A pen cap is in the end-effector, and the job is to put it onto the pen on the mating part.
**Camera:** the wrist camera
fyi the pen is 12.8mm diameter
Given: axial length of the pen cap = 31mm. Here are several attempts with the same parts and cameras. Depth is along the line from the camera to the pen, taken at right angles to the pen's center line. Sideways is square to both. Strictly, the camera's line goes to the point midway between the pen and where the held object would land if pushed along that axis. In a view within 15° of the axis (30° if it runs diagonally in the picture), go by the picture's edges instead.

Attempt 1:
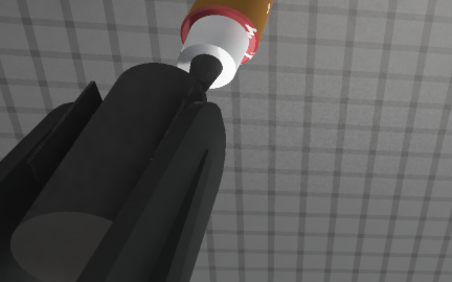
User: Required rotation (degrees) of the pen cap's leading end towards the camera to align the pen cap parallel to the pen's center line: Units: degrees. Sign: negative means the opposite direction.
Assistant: 1

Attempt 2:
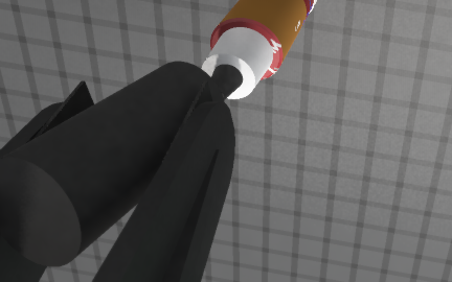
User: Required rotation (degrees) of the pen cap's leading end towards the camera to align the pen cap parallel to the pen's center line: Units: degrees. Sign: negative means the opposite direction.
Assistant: 1

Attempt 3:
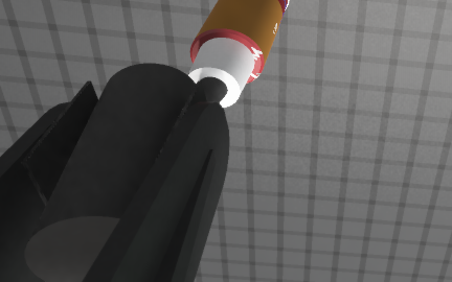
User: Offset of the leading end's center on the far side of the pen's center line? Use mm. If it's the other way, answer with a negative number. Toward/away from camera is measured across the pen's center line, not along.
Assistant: -3.3

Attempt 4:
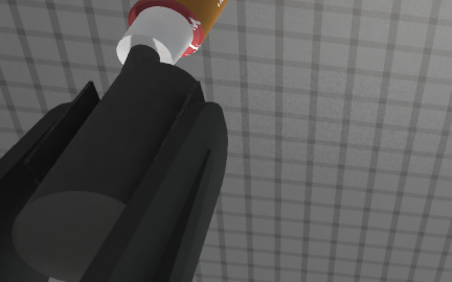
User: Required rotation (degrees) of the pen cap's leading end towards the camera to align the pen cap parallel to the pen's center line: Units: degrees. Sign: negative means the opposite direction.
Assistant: 11

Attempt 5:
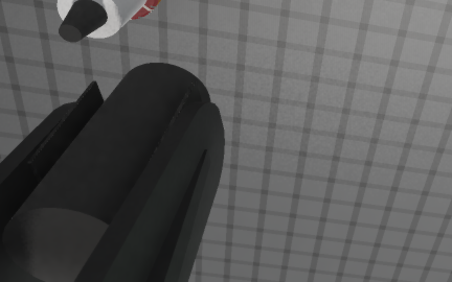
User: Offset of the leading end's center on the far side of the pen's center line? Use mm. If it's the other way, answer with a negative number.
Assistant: 1.8
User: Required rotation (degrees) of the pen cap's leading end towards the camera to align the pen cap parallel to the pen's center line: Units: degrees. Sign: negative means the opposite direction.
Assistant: 3
